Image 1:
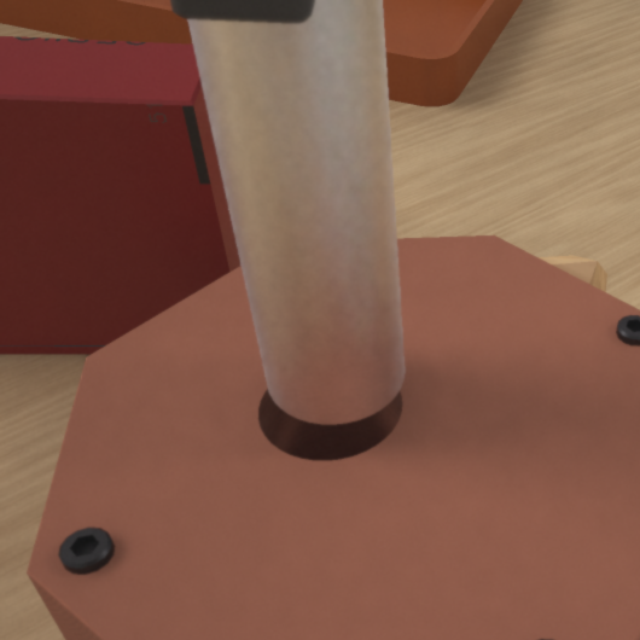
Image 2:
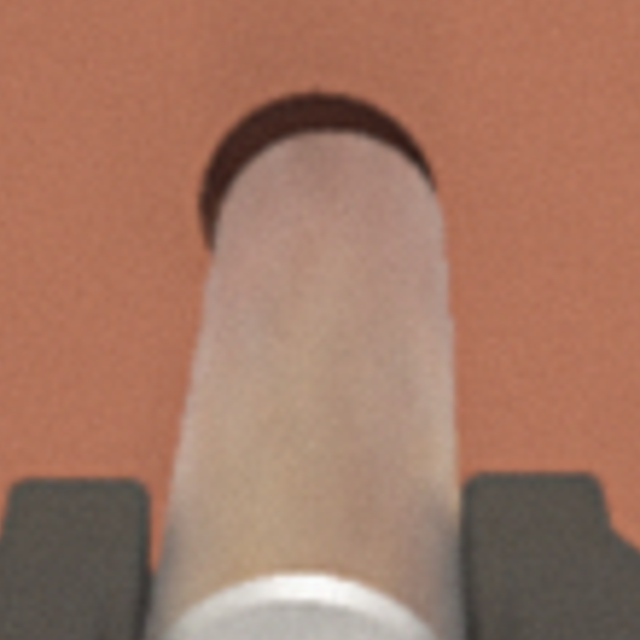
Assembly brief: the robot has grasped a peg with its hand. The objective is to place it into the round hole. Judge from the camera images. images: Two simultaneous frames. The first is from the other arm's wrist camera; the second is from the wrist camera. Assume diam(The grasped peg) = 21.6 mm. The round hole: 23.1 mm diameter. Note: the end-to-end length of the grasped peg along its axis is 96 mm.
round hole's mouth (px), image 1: (331, 406)
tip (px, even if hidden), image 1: (337, 377)
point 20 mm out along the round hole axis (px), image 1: (318, 315)
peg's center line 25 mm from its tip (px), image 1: (321, 257)
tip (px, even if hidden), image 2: (331, 238)
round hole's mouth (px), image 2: (317, 207)
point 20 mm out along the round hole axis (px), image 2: (317, 277)
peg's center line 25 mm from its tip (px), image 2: (325, 332)
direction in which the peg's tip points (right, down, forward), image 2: [0.05, -0.42, 0.91]
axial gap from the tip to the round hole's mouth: 5.4 mm
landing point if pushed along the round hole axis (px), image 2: (331, 220)
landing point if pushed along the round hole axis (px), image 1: (340, 400)
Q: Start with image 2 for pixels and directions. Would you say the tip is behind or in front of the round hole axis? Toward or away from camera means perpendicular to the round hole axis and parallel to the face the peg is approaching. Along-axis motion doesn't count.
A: behind
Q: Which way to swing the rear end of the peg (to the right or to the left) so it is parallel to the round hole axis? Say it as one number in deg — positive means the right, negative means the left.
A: 1.3
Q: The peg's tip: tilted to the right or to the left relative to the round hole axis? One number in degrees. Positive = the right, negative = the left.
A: 1.3
